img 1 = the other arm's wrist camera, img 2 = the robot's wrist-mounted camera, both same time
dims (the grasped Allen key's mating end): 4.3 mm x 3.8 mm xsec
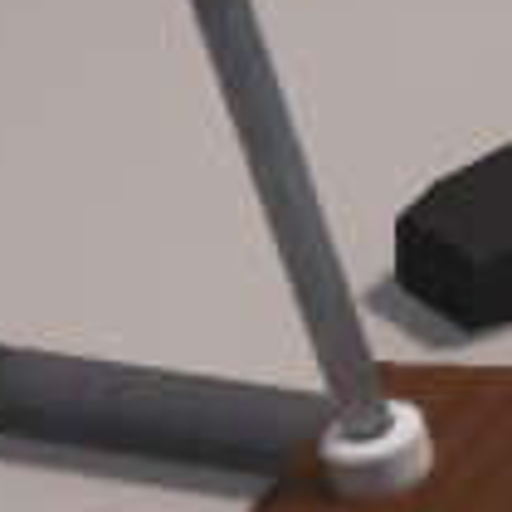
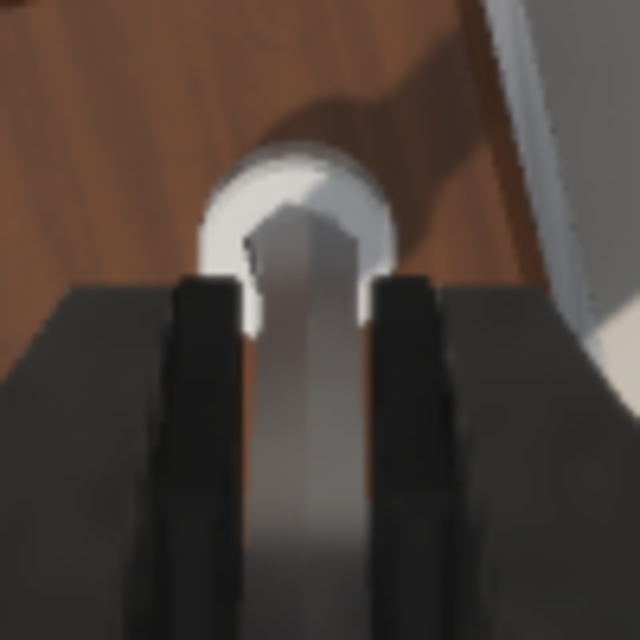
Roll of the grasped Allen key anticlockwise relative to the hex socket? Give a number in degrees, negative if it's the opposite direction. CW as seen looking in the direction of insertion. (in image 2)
-14
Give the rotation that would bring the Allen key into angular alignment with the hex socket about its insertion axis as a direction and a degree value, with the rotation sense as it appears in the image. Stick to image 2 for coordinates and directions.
anticlockwise 14 deg
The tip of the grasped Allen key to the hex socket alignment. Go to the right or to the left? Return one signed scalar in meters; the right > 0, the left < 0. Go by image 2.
-0.001
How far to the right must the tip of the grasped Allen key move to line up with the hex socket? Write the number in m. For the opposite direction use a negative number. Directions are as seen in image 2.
-0.001
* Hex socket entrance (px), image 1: [369, 427]
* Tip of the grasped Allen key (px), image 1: [366, 422]
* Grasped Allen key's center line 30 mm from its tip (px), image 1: [241, 64]
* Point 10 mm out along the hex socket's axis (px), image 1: [329, 314]
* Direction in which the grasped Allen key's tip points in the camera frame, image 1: [0.29, 0.84, 0.46]
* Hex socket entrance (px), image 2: [297, 255]
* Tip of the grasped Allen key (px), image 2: [309, 263]
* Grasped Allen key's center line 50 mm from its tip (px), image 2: [305, 631]
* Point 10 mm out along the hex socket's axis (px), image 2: [295, 311]
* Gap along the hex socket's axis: 0.000 m
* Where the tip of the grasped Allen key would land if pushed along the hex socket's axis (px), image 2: [309, 262]
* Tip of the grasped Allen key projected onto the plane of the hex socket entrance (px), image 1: [367, 423]
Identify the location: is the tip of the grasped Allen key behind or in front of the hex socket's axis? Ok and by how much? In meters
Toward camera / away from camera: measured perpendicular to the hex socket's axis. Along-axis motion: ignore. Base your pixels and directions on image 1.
Behind, 0.001 m
